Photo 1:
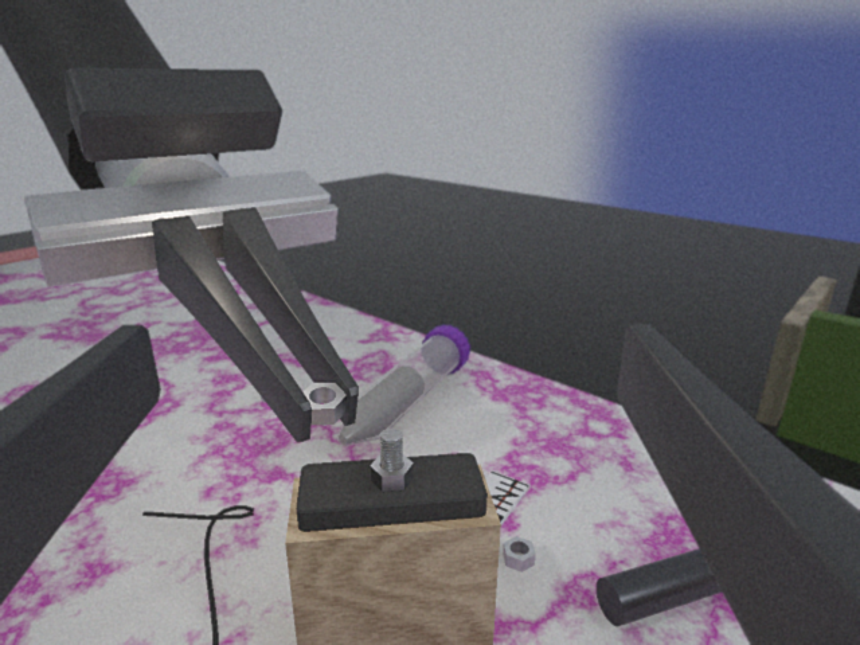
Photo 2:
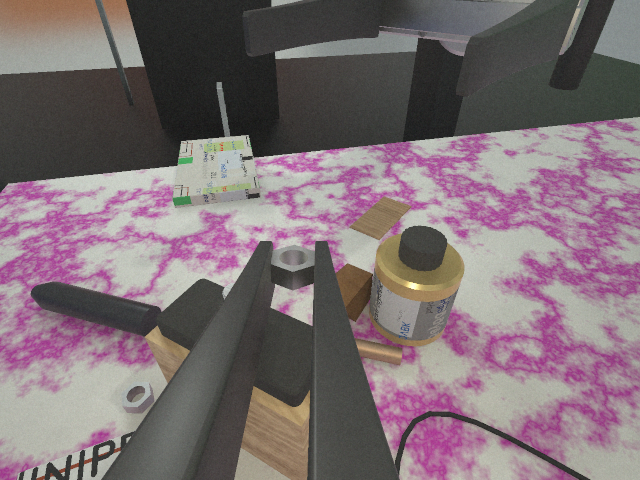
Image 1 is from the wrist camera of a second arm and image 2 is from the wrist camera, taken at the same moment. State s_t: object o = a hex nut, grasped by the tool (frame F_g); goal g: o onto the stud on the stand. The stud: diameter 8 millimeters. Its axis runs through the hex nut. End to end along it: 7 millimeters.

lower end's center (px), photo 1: (323, 412)
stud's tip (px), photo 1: (391, 434)
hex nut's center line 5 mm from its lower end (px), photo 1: (322, 400)
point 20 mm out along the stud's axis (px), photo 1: (389, 382)
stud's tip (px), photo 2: (234, 290)
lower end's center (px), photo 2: (293, 276)
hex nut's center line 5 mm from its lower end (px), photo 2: (293, 262)
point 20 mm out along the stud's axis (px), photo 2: (224, 245)
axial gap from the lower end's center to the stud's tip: 0.013 m
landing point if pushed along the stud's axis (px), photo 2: (295, 304)
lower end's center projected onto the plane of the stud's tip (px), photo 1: (325, 446)
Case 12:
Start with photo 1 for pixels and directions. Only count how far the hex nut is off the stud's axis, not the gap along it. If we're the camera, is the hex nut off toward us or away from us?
toward us
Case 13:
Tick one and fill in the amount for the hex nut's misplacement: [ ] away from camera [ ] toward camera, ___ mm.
Toward camera, 4 mm
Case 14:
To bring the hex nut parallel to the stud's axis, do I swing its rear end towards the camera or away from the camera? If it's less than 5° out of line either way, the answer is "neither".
away
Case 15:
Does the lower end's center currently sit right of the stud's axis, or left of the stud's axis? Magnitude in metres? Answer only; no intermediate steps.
left, 0.022 m
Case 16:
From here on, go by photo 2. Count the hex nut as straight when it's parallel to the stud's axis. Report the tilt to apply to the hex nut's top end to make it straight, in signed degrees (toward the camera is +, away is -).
+8°
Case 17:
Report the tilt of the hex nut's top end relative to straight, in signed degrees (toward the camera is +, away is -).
-8°
